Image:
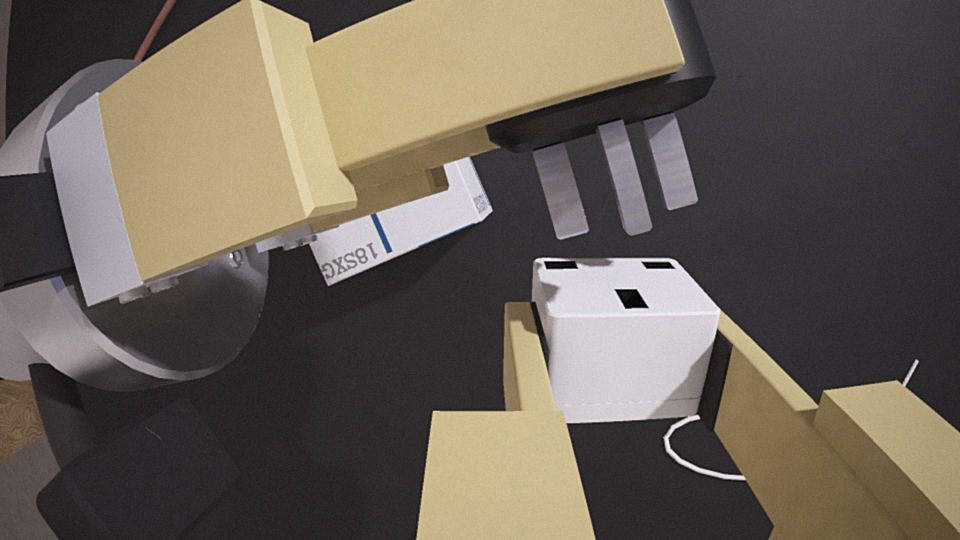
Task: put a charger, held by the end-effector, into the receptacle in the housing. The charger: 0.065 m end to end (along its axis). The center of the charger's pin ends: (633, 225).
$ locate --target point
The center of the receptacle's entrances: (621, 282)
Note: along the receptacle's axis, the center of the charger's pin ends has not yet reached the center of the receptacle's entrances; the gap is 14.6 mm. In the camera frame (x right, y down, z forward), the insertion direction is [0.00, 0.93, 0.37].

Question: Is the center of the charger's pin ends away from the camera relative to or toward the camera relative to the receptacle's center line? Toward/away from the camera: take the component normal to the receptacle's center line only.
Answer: Toward
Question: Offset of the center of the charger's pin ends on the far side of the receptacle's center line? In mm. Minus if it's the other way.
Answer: -8.6
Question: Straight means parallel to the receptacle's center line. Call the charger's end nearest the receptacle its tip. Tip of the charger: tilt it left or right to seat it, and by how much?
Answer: Left by 20°
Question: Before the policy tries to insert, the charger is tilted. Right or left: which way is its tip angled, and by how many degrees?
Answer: Right, 20 degrees
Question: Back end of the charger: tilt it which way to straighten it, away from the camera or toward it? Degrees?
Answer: Toward the camera, 9°
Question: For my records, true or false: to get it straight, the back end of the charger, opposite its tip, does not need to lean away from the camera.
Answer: True
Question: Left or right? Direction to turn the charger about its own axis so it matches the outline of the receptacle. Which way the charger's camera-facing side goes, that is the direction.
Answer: Right
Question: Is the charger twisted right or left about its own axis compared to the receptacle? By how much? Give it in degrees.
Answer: 9° left
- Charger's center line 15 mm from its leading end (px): (610, 142)
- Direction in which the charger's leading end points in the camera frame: [0.29, 0.95, 0.13]
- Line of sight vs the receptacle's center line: 67°
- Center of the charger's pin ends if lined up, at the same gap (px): (628, 212)
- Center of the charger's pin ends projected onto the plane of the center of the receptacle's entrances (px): (624, 300)
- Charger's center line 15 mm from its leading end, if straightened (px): (639, 141)
